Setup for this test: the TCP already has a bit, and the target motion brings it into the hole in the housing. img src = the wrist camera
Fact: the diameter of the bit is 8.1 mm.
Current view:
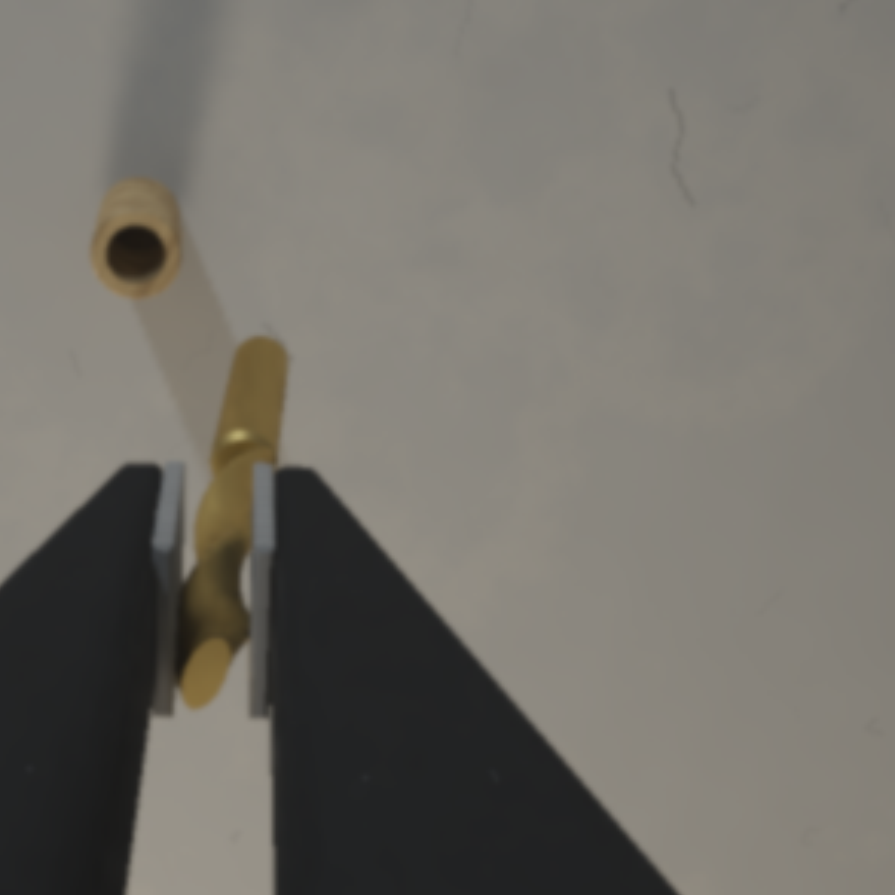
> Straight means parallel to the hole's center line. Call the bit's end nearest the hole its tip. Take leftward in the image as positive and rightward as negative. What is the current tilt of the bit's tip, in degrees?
-7°
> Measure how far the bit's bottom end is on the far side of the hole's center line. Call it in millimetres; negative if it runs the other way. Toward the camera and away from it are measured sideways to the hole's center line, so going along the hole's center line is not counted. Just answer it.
16.2
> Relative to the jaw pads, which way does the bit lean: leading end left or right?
right
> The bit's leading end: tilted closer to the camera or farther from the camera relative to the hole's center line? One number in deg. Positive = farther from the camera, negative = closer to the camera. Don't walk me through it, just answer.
-1
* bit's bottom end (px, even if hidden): [261, 360]
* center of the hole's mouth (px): [136, 254]
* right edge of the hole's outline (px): [166, 252]
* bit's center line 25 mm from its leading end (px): [249, 426]
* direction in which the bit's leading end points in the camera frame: [0.08, -0.43, 0.90]
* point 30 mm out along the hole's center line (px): [130, 313]
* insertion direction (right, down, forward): [-0.04, -0.41, 0.91]
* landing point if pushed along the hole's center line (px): [260, 355]
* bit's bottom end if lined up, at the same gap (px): [135, 259]
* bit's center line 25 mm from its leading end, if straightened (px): [274, 421]
